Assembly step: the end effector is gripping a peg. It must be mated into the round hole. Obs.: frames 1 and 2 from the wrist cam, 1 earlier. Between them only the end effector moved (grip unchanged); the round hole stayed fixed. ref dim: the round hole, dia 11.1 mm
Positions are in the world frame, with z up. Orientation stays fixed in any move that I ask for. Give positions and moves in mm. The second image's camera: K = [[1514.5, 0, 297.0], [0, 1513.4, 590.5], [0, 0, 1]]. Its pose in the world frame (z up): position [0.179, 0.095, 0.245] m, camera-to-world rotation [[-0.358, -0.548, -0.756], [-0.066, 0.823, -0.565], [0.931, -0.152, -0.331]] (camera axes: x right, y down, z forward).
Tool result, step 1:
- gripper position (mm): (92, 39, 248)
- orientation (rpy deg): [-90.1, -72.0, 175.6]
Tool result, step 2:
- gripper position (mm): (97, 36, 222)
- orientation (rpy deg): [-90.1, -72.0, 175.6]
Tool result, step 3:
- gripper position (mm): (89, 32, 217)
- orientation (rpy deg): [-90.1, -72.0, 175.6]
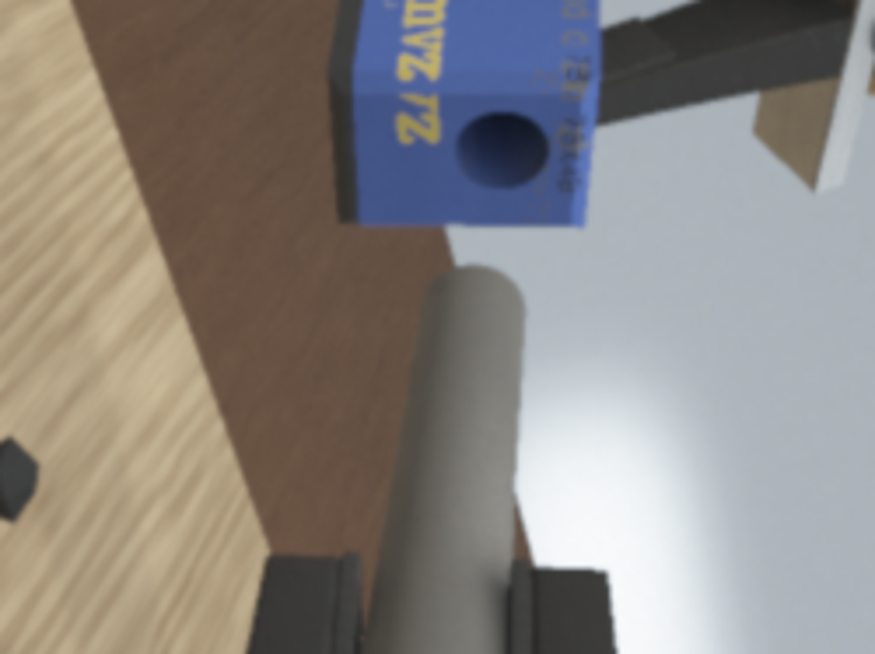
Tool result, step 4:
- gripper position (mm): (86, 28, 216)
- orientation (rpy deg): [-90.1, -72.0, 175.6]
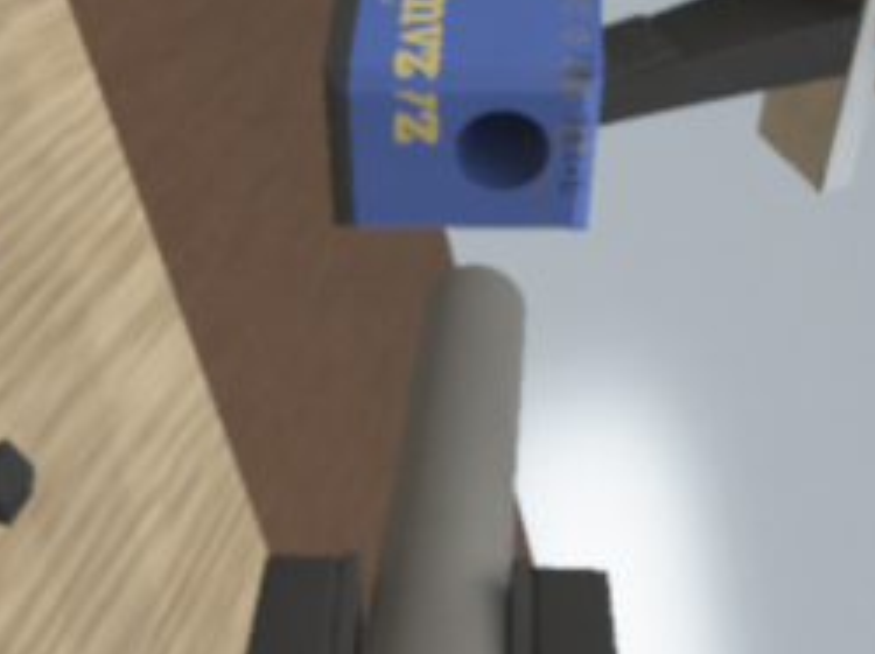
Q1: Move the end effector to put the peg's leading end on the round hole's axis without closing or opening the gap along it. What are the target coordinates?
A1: (85, 28, 218)

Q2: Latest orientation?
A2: [-90.1, -72.0, 175.6]

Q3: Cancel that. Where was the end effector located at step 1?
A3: (92, 39, 248)

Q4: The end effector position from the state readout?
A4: (86, 28, 216)
